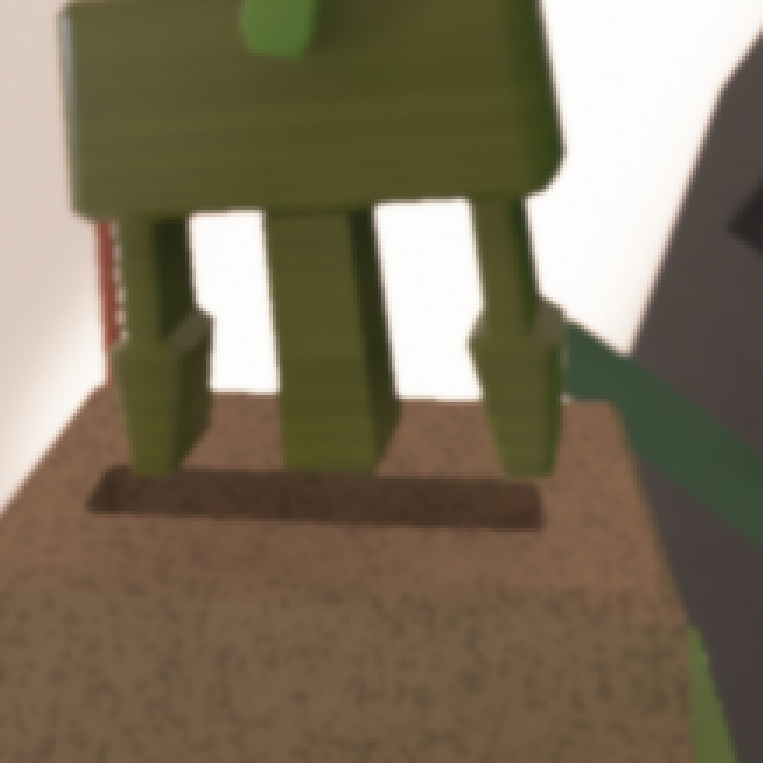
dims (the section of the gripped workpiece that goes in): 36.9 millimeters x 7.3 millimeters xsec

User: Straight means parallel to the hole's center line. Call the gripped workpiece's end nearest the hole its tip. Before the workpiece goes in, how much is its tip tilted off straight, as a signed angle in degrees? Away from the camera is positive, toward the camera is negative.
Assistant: +3.2°

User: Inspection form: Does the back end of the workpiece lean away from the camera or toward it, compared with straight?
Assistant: The back end leans 3.2° toward the camera.

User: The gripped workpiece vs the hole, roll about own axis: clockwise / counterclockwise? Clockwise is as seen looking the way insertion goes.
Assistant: Clockwise

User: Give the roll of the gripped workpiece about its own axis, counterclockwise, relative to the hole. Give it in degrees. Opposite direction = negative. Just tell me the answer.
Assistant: -12.9

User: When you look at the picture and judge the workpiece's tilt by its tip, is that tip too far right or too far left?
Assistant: The tip is too far right.

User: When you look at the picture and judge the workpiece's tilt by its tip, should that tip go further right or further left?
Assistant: The tip should go further left.

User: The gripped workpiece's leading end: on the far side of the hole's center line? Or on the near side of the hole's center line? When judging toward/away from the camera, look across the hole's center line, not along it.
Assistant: Near side

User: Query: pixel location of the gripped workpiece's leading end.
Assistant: (346, 448)

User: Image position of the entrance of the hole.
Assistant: (316, 496)

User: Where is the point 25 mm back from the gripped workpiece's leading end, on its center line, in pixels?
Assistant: (307, 106)

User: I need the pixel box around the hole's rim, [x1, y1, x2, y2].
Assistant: [79, 463, 547, 533]

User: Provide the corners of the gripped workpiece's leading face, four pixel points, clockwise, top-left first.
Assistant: (174, 422), (564, 420), (552, 479), (130, 475)

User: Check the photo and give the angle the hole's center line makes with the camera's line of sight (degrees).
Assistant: 65.3 degrees

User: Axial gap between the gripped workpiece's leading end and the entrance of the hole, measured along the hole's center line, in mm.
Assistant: 6.8 mm

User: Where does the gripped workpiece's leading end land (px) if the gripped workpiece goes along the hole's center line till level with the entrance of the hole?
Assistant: (344, 554)
